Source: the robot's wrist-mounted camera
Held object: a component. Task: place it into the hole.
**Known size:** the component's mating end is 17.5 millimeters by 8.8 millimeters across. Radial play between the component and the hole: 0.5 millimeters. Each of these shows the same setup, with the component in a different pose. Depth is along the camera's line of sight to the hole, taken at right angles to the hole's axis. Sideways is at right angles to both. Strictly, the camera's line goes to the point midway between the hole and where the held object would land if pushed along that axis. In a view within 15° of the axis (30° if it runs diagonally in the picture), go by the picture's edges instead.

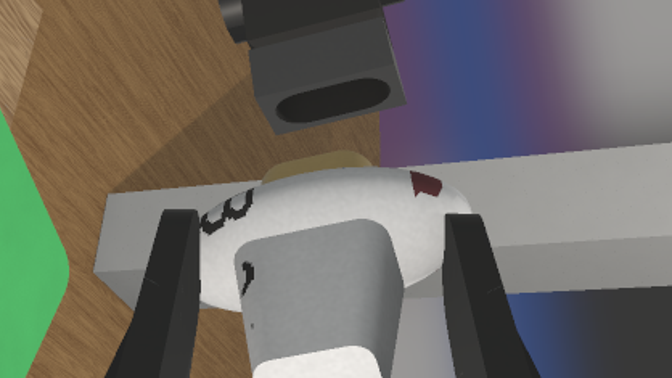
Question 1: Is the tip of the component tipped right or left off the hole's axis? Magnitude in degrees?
5 degrees right
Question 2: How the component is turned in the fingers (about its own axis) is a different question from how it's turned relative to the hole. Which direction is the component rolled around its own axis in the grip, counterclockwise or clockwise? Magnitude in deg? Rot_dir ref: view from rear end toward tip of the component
14 degrees counterclockwise
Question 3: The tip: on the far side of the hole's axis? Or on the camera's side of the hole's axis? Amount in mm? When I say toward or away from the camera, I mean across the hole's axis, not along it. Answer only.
1 mm to the far side

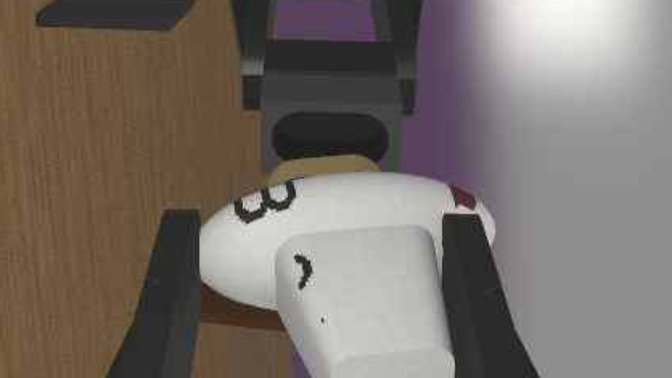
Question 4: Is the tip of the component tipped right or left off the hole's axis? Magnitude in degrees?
10 degrees left
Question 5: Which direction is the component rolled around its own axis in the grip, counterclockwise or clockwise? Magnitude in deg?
0 degrees
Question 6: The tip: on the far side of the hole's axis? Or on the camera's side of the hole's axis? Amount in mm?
2 mm to the far side

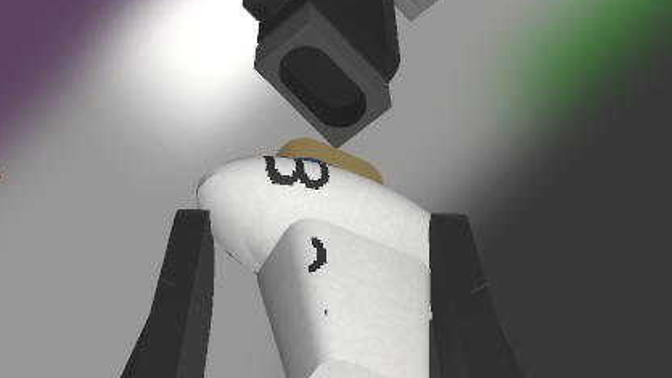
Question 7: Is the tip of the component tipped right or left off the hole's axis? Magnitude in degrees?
4 degrees left
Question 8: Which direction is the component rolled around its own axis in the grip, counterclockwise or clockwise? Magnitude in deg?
29 degrees clockwise
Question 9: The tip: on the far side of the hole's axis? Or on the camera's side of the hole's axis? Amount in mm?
2 mm to the camera's side

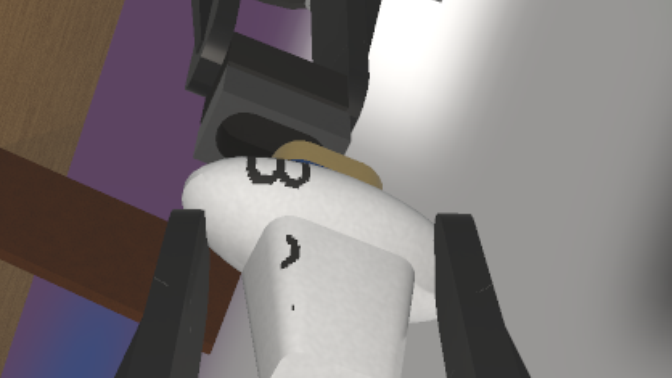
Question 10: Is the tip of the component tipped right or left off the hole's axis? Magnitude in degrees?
0 degrees
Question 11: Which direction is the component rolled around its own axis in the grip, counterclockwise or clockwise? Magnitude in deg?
25 degrees clockwise
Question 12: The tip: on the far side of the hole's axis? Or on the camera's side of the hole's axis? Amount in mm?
2 mm to the camera's side

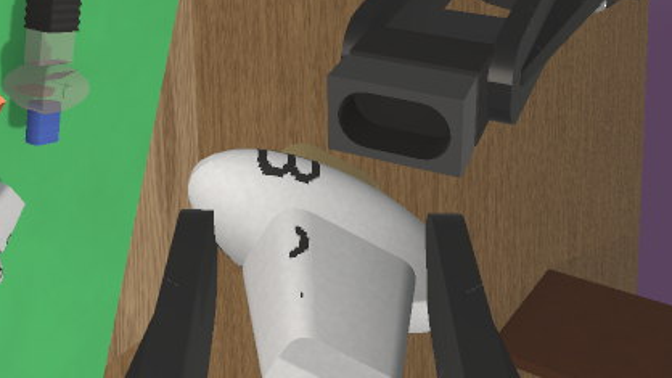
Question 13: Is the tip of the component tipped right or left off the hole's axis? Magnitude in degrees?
20 degrees left
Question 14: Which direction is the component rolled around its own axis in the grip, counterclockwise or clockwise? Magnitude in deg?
31 degrees clockwise
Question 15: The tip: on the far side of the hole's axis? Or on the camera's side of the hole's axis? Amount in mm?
6 mm to the far side

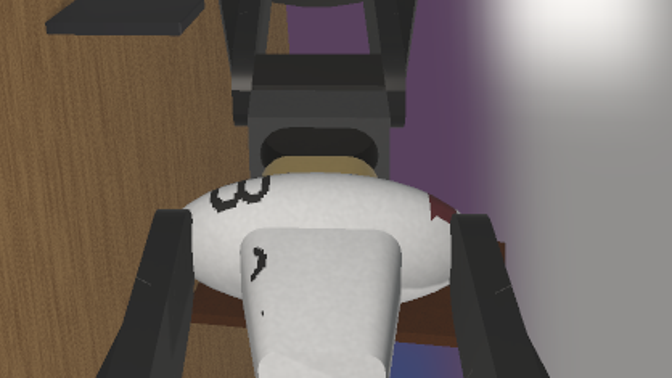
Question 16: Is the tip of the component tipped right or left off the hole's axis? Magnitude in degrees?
0 degrees
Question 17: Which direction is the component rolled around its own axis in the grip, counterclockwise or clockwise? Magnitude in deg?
0 degrees
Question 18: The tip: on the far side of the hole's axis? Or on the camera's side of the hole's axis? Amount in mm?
0 mm
